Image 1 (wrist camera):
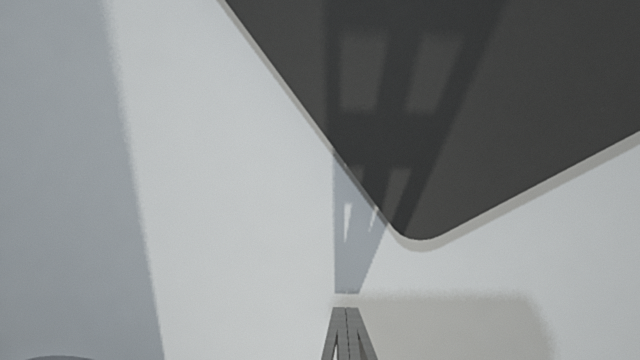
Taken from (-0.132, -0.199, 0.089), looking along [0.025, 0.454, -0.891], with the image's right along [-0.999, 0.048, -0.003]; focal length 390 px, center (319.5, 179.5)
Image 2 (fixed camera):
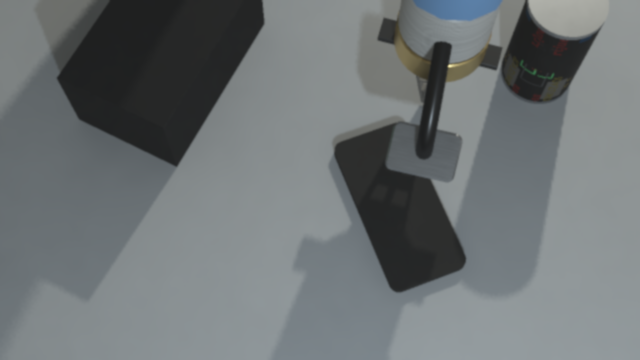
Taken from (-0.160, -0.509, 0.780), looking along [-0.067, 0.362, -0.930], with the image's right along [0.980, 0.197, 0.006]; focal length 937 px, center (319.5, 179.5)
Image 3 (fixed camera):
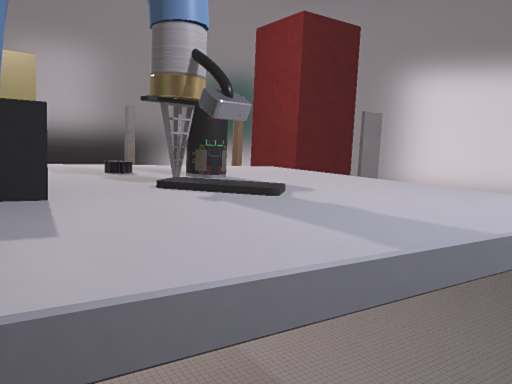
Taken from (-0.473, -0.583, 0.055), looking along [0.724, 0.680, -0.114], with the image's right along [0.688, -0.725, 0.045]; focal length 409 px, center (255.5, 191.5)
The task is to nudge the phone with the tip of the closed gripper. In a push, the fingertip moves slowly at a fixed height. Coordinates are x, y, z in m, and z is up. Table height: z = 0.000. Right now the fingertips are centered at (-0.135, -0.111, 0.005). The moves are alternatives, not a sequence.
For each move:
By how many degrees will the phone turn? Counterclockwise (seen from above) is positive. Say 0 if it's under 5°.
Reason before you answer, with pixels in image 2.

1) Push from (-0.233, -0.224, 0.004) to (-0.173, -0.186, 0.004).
Center of mass: (398, 204)
Path: (296, 193) to (370, 166)
Looking along the push, its line passes 0.042 m left of the center of mass.
Pushing on the left turns it clockwise.
Answer: -17

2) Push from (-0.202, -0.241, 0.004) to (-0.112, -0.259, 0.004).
Center of mass: (398, 204)
Path: (327, 217) to (425, 256)
Looking along the push, its line passes 0.035 m right of the center of mass.
Pushing on the right turns it counterclockwise.
Answer: 26

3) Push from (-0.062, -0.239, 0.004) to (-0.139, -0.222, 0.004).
Center of mass: (398, 204)
Path: (486, 245) to (401, 210)
Looking along the push, its line passes 0.003 m left of the center of mass.
The fingertip meets that side 45° from head-on, so it slides along it, and the force ends up left of the center of mass.
That turns it clockwise.
Answer: -16
